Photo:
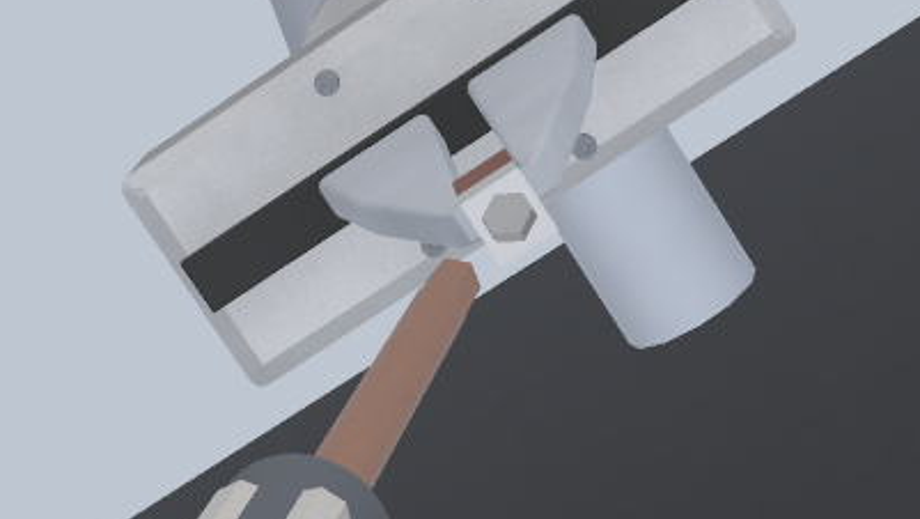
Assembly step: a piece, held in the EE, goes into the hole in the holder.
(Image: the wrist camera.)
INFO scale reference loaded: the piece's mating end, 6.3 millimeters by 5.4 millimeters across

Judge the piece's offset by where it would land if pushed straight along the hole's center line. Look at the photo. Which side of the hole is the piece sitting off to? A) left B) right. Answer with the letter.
A

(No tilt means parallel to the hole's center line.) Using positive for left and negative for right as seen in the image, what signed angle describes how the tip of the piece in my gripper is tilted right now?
-13°

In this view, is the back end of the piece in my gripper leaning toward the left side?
Yes

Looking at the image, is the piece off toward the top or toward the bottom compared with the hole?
It's off toward the bottom of the image.

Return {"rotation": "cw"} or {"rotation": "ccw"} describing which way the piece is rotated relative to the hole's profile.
{"rotation": "cw"}

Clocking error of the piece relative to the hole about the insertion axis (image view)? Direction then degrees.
CW 12 deg

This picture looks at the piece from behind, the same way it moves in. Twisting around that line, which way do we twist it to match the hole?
Counterclockwise.

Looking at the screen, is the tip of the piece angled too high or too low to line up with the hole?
Too high

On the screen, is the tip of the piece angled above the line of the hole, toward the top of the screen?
Yes
